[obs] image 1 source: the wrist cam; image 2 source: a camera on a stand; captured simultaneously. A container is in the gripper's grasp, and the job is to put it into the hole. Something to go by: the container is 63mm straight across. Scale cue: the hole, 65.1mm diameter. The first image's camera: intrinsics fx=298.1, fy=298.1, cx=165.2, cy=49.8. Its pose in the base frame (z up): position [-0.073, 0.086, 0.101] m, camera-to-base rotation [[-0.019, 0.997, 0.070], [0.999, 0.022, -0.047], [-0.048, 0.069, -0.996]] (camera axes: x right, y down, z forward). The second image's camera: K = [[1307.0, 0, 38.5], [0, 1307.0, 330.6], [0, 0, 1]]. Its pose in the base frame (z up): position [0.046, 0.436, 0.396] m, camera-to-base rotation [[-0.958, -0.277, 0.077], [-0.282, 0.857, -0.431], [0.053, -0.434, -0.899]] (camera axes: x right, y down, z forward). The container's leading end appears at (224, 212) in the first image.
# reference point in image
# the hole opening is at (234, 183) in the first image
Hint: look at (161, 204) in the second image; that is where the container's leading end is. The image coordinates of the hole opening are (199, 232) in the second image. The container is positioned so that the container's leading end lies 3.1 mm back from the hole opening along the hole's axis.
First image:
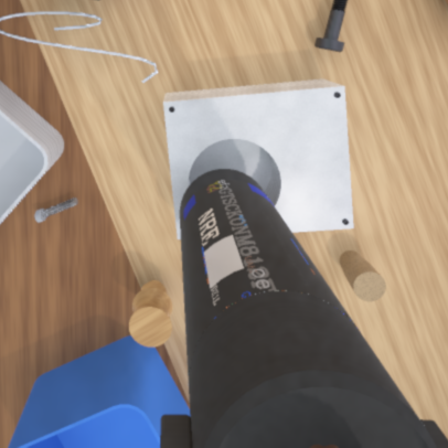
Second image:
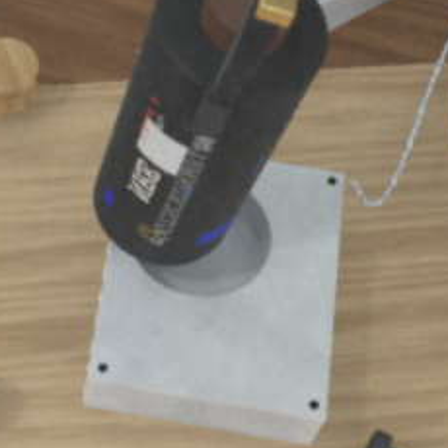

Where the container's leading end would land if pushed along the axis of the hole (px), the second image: (160, 207)
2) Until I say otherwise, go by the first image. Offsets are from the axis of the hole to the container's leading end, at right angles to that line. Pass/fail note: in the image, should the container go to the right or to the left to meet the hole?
To the right
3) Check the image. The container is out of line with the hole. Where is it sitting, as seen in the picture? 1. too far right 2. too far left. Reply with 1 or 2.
2
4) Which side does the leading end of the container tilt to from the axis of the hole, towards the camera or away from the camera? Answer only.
Away
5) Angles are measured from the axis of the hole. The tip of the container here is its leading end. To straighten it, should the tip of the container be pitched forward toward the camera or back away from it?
The tip should be pitched forward toward the camera.
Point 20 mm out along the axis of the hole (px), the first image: (240, 199)
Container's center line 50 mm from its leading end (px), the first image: (241, 262)
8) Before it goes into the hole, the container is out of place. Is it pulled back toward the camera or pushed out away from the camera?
Pushed out
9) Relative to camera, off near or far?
Far
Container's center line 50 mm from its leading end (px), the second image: (187, 146)
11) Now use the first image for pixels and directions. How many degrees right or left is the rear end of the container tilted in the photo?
3° right.
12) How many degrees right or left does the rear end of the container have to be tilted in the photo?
3° left.
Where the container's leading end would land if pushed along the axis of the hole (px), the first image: (223, 210)
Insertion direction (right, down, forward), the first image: [0.05, -0.07, 1.00]
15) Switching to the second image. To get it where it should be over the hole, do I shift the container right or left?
right
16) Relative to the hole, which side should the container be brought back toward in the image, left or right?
Right
